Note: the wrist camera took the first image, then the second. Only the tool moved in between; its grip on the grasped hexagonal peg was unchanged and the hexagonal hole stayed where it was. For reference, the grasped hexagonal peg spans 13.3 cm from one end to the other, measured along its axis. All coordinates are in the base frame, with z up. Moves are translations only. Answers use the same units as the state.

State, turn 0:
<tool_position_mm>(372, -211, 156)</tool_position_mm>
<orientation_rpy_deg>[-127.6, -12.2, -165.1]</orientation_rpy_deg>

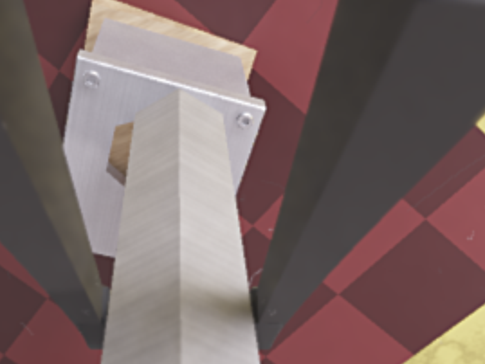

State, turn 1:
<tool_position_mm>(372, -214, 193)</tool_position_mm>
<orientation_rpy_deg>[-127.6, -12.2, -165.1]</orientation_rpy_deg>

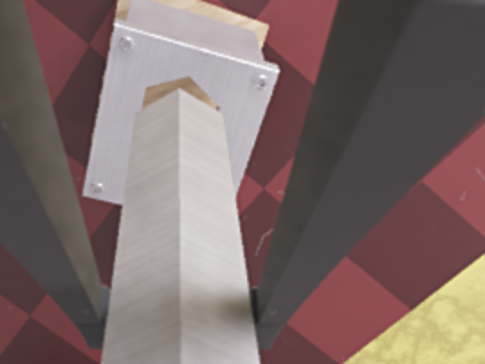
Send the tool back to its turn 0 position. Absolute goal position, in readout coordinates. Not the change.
(372, -211, 156)
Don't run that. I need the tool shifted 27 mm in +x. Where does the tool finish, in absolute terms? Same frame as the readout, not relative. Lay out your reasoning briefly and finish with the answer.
Now at (372, -214, 193)
Move by (27, 0, 0)
x: 372 + 27 = 399
y: -214 + 0 = -214
z: 193 + 0 = 193
Final answer: (399, -214, 193)
